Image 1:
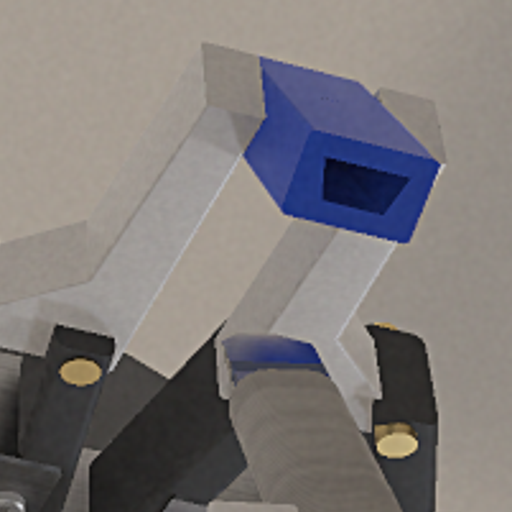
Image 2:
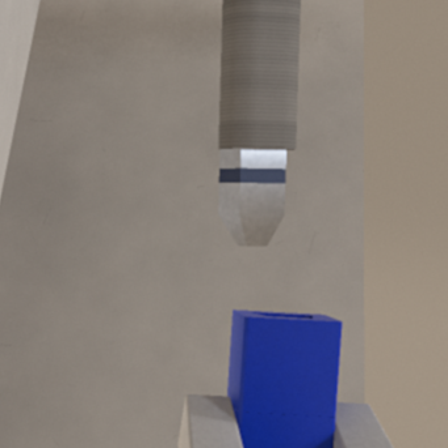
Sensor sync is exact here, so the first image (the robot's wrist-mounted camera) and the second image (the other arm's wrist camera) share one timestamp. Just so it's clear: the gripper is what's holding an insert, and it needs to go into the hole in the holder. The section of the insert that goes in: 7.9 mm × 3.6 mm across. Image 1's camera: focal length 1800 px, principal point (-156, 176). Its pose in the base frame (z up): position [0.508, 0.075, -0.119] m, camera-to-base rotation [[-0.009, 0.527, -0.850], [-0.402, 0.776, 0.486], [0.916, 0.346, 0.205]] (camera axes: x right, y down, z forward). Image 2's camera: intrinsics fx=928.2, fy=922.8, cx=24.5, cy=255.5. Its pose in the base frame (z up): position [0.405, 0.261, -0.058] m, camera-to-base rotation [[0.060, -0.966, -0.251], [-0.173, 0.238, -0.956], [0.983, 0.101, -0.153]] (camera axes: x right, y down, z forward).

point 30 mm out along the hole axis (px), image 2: (300, 94)
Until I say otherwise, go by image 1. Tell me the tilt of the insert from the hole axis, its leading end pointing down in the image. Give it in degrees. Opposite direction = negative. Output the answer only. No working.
-0.5
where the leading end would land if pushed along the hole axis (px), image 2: (248, 324)
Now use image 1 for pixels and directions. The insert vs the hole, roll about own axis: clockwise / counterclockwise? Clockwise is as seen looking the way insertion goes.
counterclockwise
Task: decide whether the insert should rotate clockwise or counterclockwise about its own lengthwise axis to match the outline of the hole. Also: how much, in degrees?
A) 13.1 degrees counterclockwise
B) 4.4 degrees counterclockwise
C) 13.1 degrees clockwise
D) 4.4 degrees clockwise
C
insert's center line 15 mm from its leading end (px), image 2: (257, 121)
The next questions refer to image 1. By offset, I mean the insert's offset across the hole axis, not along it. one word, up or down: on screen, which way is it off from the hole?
down
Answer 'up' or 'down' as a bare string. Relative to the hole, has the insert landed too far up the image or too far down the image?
down
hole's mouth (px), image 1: (360, 187)
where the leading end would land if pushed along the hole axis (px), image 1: (230, 297)
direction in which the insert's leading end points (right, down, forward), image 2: [-0.01, 1.00, 0.07]
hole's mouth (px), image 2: (285, 315)
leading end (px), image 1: (255, 341)
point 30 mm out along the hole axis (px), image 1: (478, 328)
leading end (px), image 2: (254, 246)
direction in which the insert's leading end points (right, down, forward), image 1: [0.01, -0.36, 0.93]
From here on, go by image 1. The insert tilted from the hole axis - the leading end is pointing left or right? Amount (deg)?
2.5 degrees right
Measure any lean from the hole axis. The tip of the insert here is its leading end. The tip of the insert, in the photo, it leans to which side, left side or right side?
right
